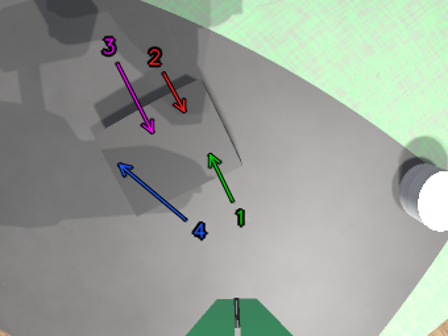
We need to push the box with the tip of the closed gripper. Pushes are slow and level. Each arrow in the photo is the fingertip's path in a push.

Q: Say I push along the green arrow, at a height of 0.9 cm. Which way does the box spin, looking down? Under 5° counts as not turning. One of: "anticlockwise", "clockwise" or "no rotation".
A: anticlockwise
